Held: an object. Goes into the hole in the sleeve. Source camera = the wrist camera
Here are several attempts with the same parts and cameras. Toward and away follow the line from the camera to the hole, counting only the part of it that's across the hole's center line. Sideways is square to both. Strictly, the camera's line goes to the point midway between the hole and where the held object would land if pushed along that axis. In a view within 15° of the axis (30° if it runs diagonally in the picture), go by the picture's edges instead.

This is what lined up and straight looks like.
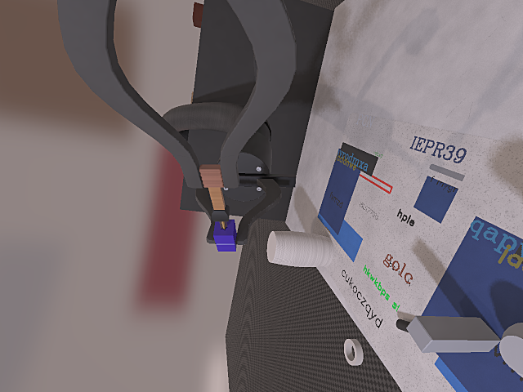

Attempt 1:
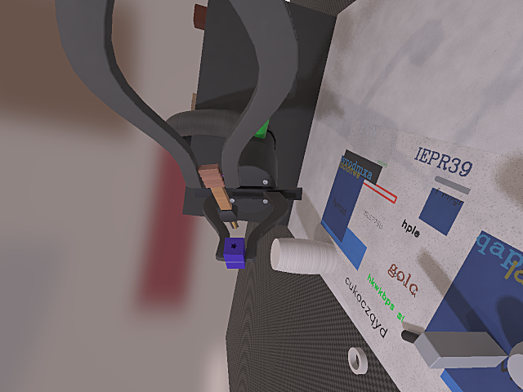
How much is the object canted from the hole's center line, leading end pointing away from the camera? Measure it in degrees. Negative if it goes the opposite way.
-3
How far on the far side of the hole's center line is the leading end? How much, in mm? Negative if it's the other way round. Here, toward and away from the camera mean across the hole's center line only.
7.8

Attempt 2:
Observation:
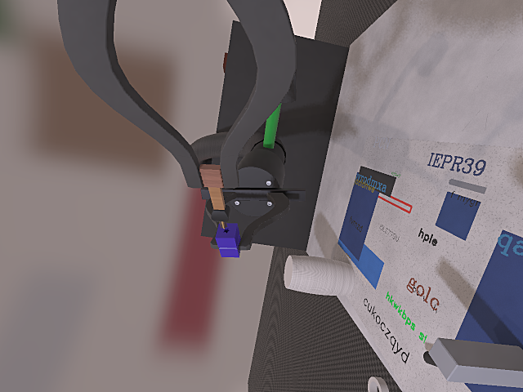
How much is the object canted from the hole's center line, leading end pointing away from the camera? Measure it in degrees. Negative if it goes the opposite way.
9
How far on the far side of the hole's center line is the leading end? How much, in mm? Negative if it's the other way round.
0.5

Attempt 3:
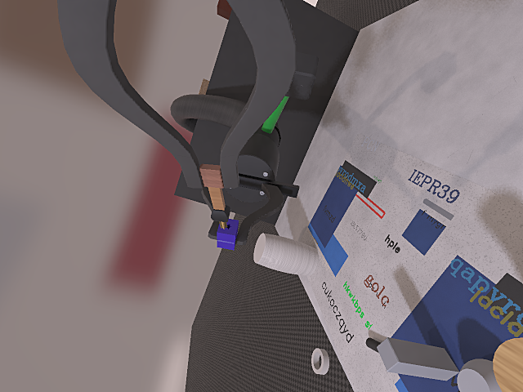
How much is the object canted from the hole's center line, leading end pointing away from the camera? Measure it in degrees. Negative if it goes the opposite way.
-1
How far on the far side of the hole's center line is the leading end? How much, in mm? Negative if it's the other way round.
-5.6

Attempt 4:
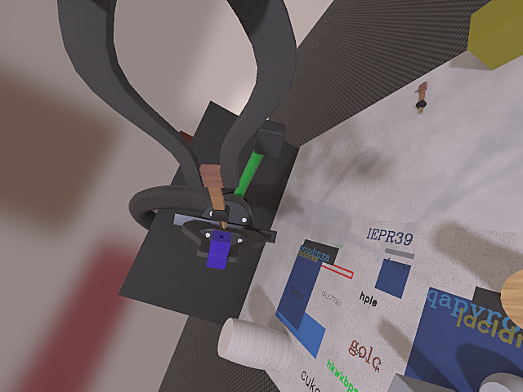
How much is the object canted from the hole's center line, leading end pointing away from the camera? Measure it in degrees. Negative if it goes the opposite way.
28
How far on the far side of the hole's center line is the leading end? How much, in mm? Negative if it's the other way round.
-2.4

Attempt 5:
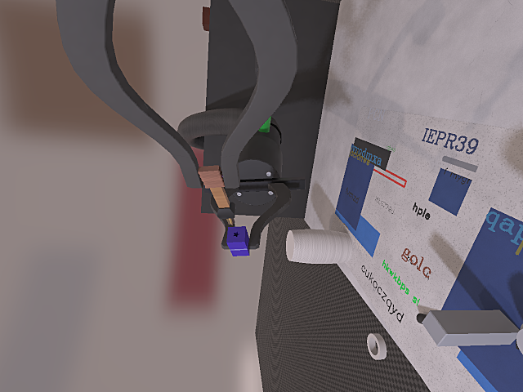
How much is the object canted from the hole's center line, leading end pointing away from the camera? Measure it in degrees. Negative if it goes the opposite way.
3
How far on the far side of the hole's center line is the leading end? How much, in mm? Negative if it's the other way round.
0.0
